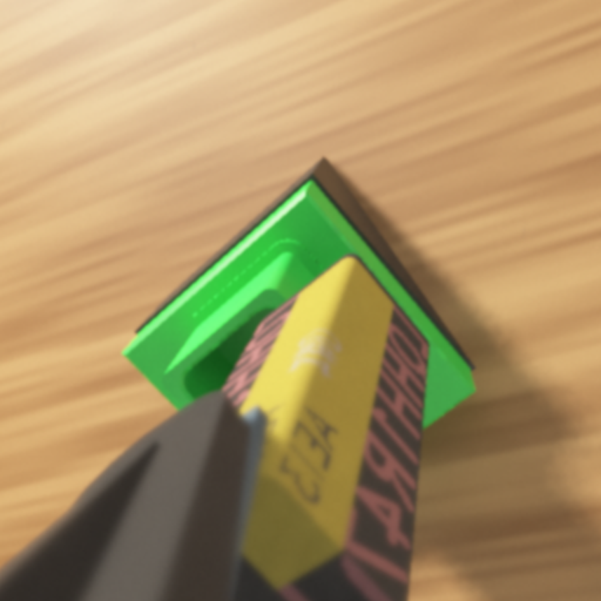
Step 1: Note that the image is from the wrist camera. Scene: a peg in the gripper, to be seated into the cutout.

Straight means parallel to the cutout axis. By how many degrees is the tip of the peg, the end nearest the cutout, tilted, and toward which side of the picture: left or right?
2.8° to the right
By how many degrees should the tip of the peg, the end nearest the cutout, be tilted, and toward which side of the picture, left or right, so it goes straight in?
2.8° to the left
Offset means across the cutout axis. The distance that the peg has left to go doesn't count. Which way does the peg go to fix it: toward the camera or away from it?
Away from the camera, 14.8 mm.
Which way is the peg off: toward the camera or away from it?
Toward the camera, 14.8 mm.
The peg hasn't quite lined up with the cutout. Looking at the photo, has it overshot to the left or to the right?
It has overshot to the right.
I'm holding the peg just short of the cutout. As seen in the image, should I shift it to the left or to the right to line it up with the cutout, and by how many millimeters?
To the left, 8.7 mm
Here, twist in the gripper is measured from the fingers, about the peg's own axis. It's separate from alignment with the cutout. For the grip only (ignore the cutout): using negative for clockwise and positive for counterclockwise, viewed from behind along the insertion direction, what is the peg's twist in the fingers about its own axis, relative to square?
4.0°
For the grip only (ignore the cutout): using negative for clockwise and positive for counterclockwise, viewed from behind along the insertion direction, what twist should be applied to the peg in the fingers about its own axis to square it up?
-4.0°
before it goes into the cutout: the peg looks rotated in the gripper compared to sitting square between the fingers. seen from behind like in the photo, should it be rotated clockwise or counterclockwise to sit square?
clockwise
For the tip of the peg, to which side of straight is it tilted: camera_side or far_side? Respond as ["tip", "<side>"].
["tip", "camera_side"]
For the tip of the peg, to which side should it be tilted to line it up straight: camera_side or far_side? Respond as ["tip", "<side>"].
["tip", "far_side"]
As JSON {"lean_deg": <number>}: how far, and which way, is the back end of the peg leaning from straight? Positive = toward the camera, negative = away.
{"lean_deg": -5.1}
